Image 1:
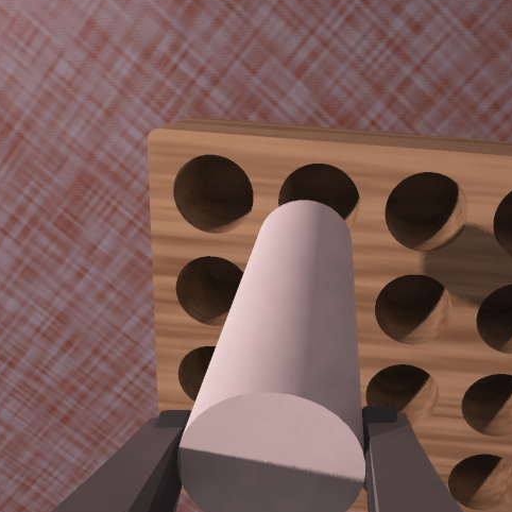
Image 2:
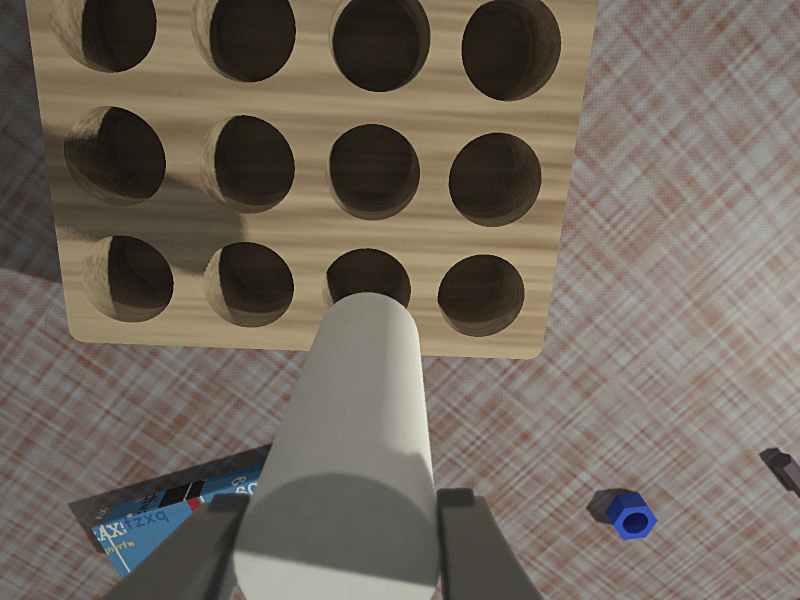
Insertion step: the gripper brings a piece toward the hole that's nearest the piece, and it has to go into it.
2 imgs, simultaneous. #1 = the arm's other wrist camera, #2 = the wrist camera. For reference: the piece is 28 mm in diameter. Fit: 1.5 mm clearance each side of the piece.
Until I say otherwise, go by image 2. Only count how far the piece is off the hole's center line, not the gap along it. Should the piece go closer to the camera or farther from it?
Farther

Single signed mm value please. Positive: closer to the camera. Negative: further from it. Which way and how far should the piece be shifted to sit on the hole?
-0.7

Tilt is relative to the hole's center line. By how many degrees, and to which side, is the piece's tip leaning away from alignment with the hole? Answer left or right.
3 degrees, right

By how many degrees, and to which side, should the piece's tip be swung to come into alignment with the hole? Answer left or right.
3 degrees, left

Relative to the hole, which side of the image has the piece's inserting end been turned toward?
Right

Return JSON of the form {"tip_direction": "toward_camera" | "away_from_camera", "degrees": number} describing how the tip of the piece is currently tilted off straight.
{"tip_direction": "away_from_camera", "degrees": 3}

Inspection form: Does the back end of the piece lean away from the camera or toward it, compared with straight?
The back end leans 3° toward the camera.

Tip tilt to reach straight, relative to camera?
3° toward the camera.
